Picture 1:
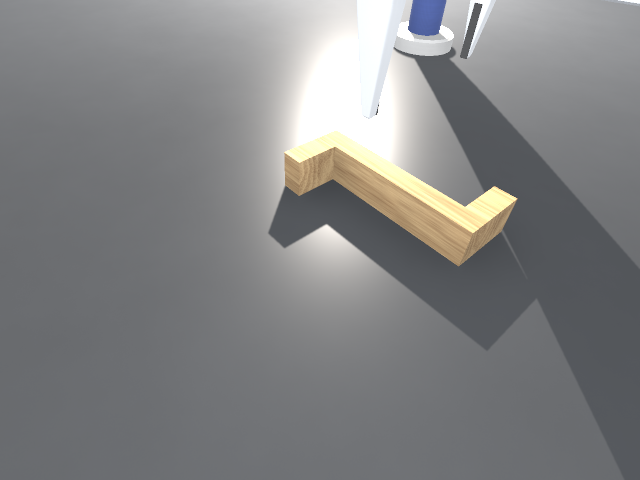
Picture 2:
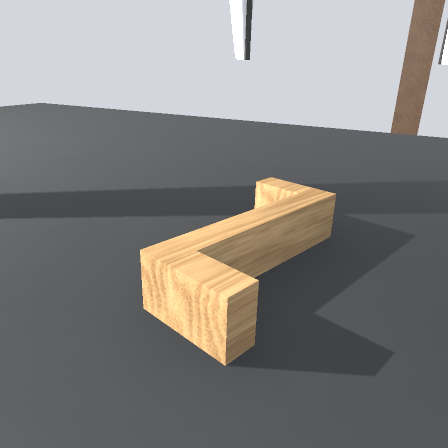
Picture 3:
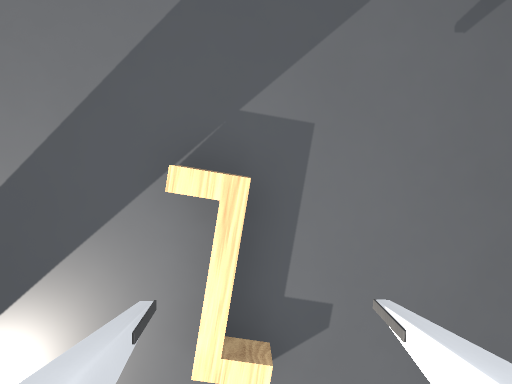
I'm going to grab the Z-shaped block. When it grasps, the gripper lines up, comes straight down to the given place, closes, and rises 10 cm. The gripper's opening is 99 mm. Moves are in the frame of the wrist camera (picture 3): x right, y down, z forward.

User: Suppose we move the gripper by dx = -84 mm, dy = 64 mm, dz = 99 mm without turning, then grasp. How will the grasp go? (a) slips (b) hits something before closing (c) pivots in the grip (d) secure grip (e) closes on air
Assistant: b
